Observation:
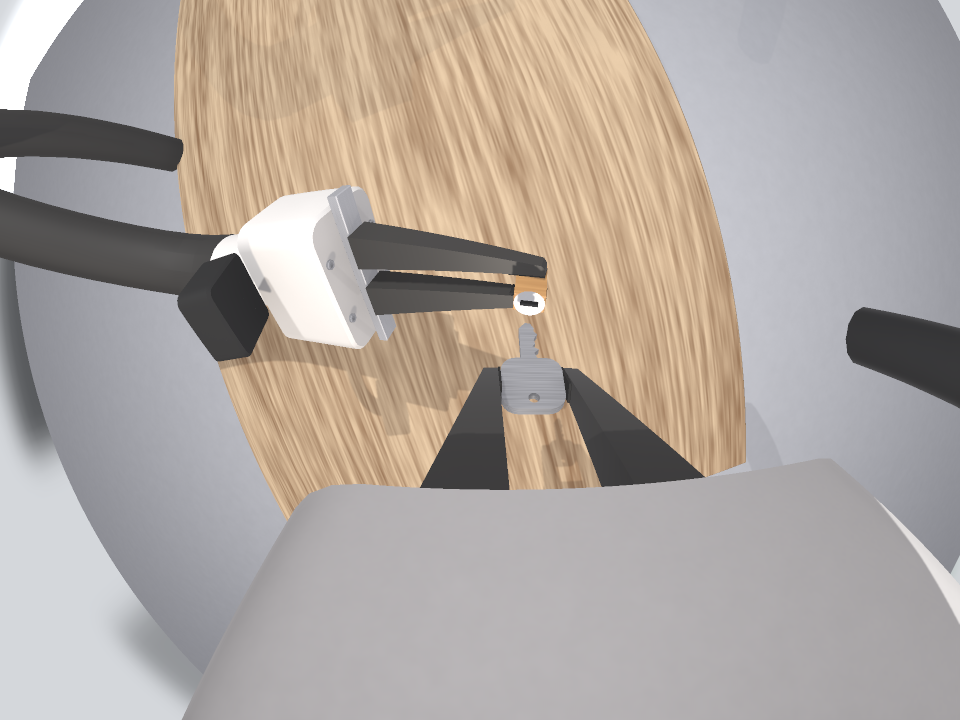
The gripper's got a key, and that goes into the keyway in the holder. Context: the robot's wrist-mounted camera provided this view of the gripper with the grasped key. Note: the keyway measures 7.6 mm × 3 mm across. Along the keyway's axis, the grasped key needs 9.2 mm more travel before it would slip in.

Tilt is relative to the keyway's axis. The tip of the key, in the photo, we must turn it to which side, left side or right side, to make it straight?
right
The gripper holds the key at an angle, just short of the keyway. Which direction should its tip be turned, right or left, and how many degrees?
Right, 8 degrees
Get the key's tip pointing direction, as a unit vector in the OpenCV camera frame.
[0.01, -0.76, 0.65]
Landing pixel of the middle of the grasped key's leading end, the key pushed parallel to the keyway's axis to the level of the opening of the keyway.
(528, 310)
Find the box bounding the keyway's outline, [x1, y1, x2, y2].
[519, 299, 538, 307]
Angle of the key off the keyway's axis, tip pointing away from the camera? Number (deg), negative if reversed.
0
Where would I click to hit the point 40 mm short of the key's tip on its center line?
(534, 408)
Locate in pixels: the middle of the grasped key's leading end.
(526, 325)
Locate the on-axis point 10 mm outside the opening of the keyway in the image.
(527, 319)
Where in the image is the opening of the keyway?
(529, 303)
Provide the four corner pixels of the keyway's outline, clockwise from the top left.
(520, 299), (538, 301), (537, 307), (519, 305)
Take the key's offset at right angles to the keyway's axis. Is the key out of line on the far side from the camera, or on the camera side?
On the far side from the camera, 4.0 mm.
